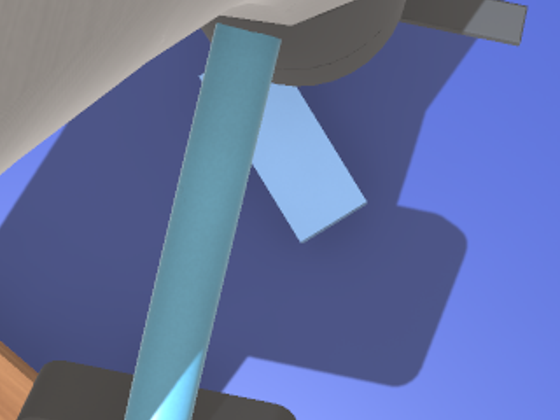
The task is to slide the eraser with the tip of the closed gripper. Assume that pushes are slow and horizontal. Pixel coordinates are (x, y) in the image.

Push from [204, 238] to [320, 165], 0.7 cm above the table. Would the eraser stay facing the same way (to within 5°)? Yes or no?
No
